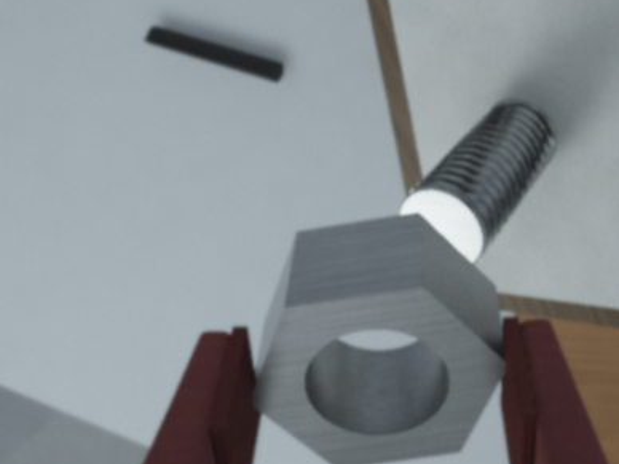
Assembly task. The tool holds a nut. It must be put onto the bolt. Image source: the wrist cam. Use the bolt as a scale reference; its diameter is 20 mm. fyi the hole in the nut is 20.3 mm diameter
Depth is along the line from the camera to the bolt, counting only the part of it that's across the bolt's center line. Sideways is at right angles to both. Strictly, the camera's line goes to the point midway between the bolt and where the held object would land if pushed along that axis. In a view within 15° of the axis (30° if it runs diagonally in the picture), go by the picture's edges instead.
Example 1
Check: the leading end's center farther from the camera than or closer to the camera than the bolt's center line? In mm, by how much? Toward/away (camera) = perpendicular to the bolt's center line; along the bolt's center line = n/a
13 mm closer
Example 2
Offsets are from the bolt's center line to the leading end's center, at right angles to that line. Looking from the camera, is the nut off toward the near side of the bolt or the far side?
Near side
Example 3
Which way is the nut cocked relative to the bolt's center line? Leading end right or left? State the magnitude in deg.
25 degrees left
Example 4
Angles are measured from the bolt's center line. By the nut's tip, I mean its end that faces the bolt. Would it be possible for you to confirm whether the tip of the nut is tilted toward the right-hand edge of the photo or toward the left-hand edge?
It is tilted toward the left-hand edge.
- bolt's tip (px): x=440, y=230
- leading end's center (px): x=378, y=302
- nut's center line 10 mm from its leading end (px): x=378, y=348
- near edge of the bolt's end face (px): x=462, y=203
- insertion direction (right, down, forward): [0.46, -0.39, 0.80]
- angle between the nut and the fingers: 0 degrees
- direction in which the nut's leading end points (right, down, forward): [-0.02, -0.47, 0.88]
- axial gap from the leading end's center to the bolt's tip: 37 mm
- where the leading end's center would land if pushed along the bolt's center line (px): x=472, y=190
